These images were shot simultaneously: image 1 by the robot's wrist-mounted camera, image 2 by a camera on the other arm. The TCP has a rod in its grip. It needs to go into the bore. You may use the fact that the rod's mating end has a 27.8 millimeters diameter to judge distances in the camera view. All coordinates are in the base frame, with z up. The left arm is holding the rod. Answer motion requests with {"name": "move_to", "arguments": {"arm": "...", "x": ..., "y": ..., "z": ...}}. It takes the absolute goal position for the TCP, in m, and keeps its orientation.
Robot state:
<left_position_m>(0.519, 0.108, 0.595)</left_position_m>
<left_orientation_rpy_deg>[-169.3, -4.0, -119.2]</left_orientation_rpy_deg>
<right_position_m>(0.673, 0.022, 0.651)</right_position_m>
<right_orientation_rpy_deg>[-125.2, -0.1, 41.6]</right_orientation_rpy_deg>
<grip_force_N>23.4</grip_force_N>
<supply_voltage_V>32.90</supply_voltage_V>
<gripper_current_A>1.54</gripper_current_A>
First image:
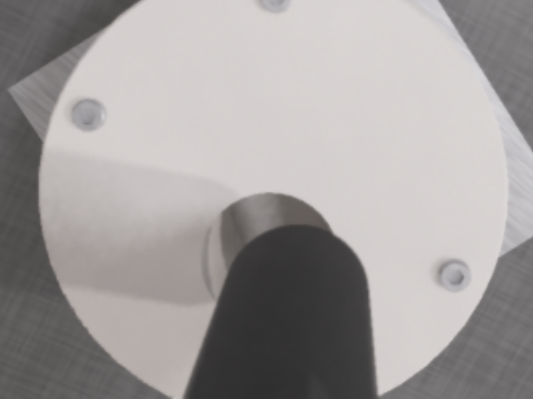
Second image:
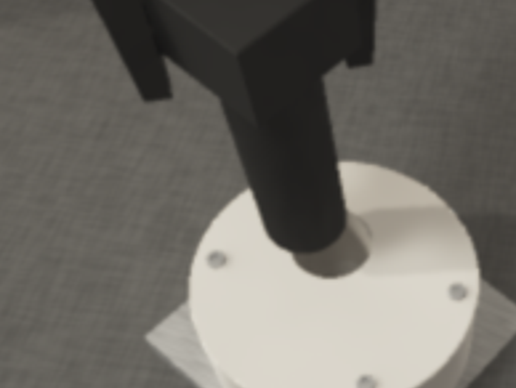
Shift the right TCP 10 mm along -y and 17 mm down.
{"name": "move_to", "arguments": {"arm": "right", "x": 0.673, "y": 0.012, "z": 0.634}}
